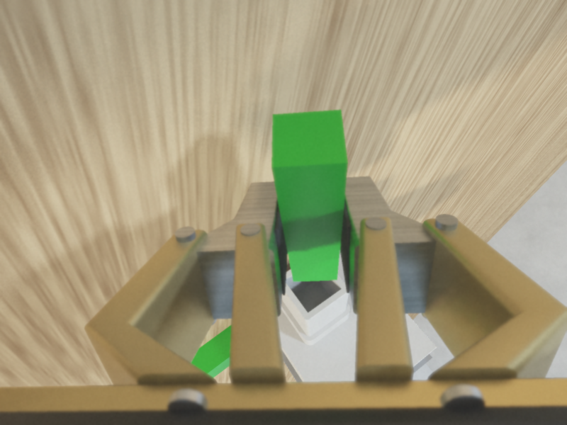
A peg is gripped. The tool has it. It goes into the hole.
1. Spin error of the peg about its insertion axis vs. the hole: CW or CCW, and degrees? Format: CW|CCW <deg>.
CW 34

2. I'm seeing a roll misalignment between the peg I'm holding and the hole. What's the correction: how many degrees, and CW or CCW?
34° CCW

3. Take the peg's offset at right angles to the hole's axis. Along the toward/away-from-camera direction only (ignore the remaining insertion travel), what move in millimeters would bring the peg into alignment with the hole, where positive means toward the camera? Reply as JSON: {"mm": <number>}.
{"mm": 1.4}

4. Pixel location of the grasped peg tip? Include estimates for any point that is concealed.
(314, 260)

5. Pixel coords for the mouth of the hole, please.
(312, 284)

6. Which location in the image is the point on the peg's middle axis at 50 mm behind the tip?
(310, 181)

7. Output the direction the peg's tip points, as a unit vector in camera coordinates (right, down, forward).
[0.09, 0.53, 0.85]

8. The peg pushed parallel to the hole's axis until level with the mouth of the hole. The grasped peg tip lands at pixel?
(315, 281)
